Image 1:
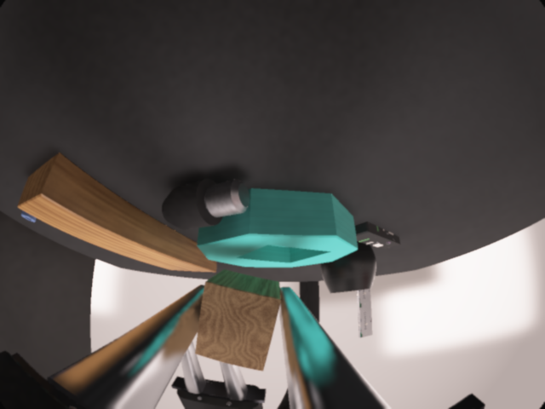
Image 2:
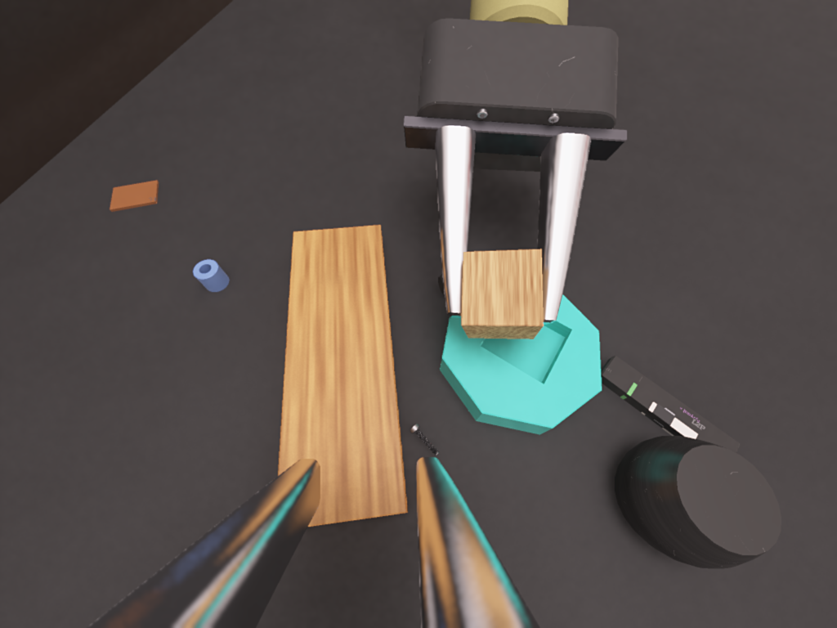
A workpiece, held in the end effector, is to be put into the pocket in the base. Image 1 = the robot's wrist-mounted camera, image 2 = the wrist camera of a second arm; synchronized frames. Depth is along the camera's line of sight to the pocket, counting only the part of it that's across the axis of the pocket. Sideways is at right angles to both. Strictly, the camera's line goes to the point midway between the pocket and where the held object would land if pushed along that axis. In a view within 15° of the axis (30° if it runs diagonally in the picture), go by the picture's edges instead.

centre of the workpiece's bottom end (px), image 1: (247, 282)
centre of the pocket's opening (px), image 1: (281, 255)
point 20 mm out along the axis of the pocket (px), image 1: (282, 291)
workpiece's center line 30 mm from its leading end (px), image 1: (237, 333)
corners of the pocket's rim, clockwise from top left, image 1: (236, 257), (269, 244), (331, 251), (290, 263)
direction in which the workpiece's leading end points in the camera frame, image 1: [0.20, -0.97, 0.14]
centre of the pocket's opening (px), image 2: (526, 337)
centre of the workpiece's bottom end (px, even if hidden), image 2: (500, 307)
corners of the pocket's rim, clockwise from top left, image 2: (511, 296), (572, 329), (544, 384), (479, 345)
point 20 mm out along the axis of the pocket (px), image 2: (538, 321)
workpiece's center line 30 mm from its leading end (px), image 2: (501, 293)
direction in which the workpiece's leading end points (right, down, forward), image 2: [0.22, 0.21, 0.95]
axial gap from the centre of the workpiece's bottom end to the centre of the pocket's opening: 15 mm
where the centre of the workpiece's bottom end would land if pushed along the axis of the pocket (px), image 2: (494, 320)
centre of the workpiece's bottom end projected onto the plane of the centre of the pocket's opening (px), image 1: (248, 252)
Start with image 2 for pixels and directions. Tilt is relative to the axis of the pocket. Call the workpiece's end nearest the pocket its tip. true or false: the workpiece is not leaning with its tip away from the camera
false
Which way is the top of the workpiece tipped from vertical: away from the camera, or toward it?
toward
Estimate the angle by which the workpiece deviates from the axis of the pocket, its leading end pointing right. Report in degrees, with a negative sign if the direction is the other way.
3
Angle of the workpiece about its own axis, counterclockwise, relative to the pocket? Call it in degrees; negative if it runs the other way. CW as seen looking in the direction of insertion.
30
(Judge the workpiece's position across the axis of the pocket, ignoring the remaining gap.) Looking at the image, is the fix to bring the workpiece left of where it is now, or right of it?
The fix is to bring it right.
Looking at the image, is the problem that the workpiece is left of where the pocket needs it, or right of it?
It's left of it.
